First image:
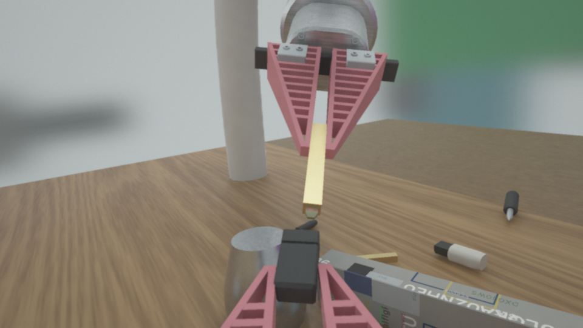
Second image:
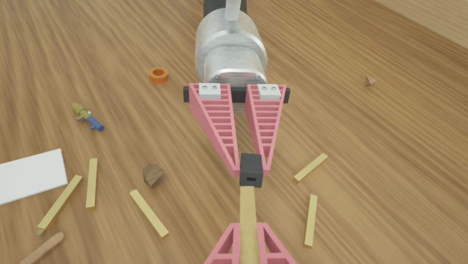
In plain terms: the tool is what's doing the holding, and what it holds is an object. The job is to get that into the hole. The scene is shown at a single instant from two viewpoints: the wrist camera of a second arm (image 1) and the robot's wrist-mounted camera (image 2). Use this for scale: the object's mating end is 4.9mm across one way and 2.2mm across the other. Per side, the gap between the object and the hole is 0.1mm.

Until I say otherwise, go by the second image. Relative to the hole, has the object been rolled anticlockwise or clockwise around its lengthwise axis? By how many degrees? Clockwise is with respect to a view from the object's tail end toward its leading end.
anticlockwise, 7°
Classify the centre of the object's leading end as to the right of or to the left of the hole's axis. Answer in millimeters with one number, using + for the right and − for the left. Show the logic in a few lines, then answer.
Leading end at x=247, y=186, hole at x=251, y=179
Gap along the axis ≈ 9.6 mm
Pushed straight in, it lands at x=246, y=177
Its miss has a component of 4.2 px to the left
Scale that way ≈ 1.71 px/mm
Offset = 4.2 / 1.71 = 2.5 mm
Final answer: -2.5
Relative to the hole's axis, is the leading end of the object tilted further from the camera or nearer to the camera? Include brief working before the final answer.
Leading end at x=247, y=186
50 mm back along its center line: x=249, y=253
If it were straight, that would be at x=247, y=258
The difference has a component of 4.3 px nearer to the camera
At about 1.88 px/mm, that's 4.3 / 1.88 = 2.3 mm
Its tail end leans asin(2.3 / 50) = 3° that way, so its leading end points further from the camera
Final answer: further
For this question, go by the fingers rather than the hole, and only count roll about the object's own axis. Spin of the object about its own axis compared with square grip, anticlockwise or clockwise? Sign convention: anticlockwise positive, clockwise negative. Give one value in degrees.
0
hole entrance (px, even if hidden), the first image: x=301, y=238
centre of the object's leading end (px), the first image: x=310, y=218
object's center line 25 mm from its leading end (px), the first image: x=314, y=175
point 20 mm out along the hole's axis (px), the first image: x=306, y=201
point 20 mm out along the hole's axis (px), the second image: x=251, y=200
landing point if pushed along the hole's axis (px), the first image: x=308, y=236
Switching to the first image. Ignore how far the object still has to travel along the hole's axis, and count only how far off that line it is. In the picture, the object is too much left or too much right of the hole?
Too much right
